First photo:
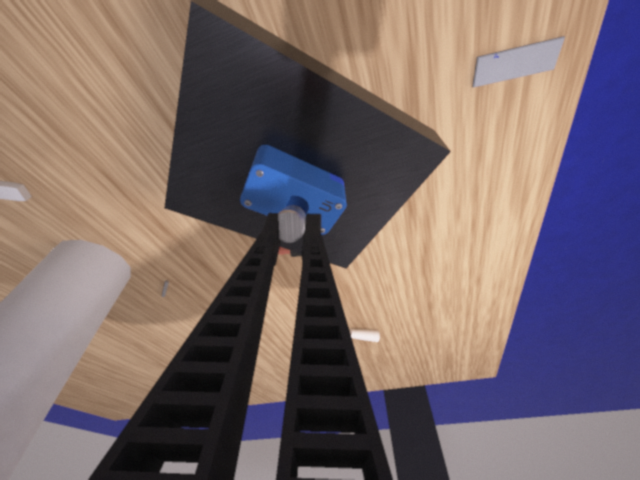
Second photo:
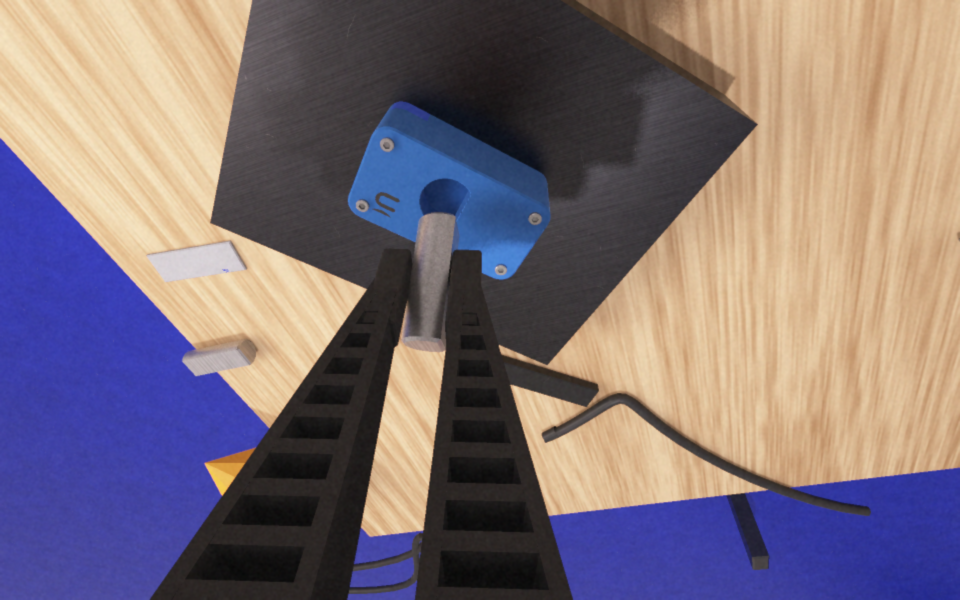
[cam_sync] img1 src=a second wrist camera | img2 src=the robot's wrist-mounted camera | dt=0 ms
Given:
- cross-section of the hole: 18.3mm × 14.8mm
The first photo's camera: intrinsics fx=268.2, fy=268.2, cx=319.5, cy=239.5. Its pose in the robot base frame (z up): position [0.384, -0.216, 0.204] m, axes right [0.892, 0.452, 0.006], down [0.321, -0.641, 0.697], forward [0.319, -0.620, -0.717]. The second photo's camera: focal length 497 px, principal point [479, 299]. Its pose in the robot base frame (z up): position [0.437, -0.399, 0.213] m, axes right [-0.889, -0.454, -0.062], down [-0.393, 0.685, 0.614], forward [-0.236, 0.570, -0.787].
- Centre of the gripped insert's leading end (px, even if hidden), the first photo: [293, 217]
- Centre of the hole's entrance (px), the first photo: [294, 207]
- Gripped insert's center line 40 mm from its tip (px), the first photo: [288, 226]
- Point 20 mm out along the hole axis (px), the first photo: [292, 227]
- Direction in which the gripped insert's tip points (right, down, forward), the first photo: [-0.04, -0.19, 0.98]
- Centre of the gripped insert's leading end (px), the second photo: [443, 222]
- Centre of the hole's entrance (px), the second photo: [446, 204]
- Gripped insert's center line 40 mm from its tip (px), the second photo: [428, 343]
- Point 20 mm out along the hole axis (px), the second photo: [439, 234]
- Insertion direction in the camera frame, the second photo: [0.06, -0.61, 0.79]
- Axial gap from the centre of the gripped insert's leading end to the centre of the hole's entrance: 11.7 mm
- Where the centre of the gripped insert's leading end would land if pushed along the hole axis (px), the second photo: [447, 205]
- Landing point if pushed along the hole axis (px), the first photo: [294, 206]
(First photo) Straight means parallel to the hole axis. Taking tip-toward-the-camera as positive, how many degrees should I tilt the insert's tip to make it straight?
33 degrees
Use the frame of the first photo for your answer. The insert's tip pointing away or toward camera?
away
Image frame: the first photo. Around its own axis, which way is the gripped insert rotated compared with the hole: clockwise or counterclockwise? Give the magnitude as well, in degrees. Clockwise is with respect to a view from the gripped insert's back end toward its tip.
Counterclockwise, 28°
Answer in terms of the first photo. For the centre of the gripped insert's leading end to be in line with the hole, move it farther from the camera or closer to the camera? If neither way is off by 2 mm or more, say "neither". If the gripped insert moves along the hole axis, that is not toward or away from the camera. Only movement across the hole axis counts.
neither
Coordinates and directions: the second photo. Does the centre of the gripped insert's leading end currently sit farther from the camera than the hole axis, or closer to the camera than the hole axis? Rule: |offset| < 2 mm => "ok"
ok
